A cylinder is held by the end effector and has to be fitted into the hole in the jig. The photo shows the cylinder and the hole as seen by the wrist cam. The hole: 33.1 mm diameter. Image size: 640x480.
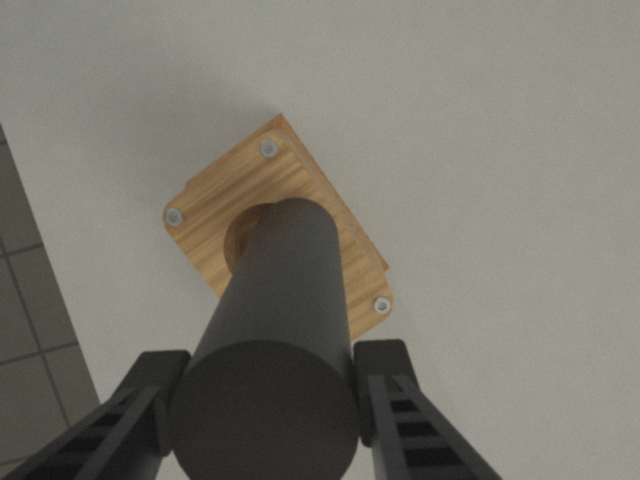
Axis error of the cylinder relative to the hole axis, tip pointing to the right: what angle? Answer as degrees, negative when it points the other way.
0.0

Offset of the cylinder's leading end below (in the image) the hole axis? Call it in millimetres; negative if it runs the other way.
-4.9

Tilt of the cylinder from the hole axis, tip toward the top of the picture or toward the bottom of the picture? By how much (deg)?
0.8 degrees up

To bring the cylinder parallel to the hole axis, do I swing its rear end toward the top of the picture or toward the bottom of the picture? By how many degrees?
0.8 degrees up
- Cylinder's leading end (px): (296, 238)
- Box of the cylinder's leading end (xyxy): [255, 197, 338, 278]
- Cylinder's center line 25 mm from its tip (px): (293, 258)
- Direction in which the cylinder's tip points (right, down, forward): [0.00, -0.24, 0.97]

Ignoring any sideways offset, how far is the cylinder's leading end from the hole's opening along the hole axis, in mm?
Unclear when looking along the axis: about 0 to 9 mm. A look from the side would settle it.
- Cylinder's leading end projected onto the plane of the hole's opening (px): (297, 236)
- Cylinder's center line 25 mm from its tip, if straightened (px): (293, 257)
